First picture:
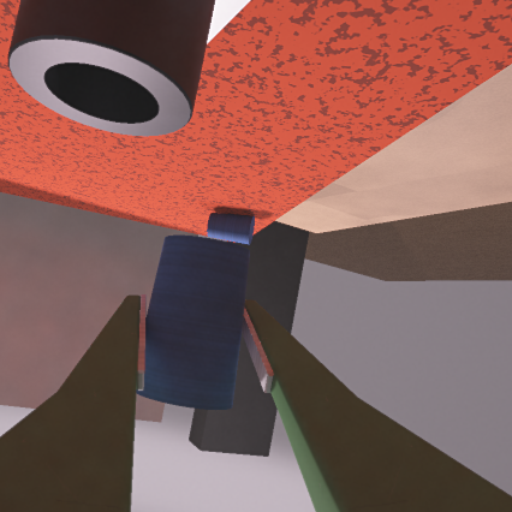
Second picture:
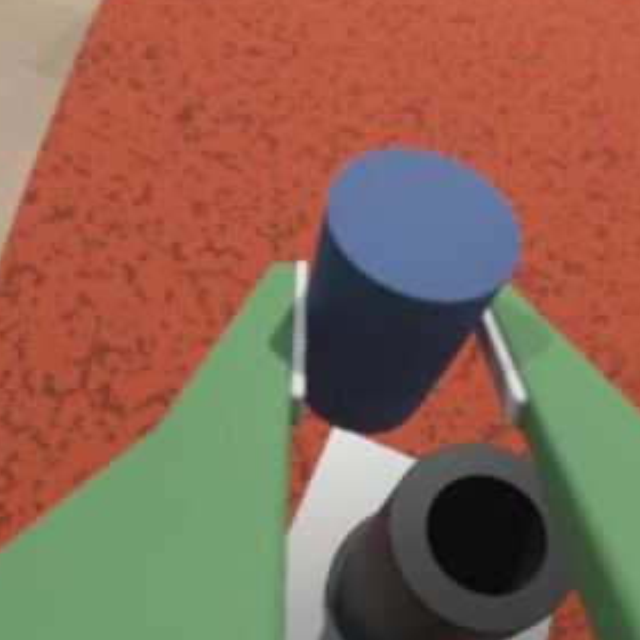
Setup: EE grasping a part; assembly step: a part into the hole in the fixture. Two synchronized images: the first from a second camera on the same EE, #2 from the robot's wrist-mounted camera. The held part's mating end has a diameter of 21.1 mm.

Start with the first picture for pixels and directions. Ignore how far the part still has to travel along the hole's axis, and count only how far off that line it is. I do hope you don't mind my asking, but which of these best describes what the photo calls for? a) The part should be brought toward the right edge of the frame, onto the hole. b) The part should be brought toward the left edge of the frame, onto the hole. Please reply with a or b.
b

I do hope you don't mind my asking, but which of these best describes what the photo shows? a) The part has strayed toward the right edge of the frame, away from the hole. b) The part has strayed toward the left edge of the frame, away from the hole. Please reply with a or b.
a

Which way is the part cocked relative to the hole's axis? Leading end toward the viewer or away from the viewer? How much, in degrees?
0°

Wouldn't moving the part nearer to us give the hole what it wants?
Yes

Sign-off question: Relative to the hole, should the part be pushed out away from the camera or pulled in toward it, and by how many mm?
In toward the camera, 14.6 mm

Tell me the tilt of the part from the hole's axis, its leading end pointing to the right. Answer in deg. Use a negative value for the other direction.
-2

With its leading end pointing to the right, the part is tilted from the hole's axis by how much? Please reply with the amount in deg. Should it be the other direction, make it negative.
-2
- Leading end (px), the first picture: (207, 245)
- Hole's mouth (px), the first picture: (102, 96)
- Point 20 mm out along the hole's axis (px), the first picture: (80, 199)
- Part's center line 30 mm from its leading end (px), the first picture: (184, 380)
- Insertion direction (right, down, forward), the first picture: [0.19, -0.98, 0.06]
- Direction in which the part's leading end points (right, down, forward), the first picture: [0.17, -0.98, 0.06]
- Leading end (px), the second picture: (360, 374)
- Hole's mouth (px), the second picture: (488, 533)
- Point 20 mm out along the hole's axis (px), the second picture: (540, 485)
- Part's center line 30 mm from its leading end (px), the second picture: (417, 239)
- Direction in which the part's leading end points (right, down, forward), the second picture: [-0.22, 0.63, 0.75]
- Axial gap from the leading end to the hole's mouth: 20.9 mm
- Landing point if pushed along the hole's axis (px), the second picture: (329, 438)
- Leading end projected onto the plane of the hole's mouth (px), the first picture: (224, 155)

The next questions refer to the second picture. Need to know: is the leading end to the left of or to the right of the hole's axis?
Left

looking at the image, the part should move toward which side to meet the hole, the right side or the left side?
the right side
